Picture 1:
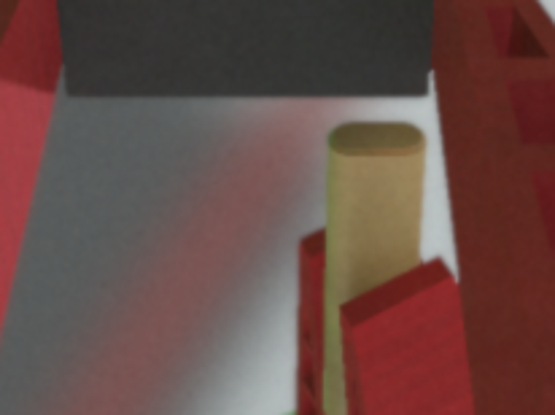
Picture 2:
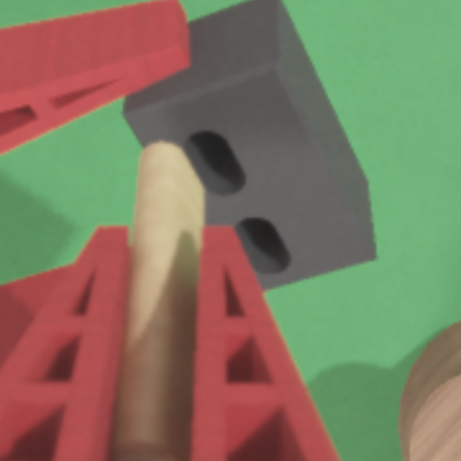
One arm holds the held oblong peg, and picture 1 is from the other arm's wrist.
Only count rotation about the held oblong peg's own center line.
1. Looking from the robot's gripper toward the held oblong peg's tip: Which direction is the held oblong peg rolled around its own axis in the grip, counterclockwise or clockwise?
counterclockwise

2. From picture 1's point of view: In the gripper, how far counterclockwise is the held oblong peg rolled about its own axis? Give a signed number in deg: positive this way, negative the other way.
-23

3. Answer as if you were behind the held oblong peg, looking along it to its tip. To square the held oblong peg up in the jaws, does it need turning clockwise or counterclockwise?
clockwise

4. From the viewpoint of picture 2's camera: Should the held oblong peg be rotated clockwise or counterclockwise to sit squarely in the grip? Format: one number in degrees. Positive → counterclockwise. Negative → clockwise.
-23
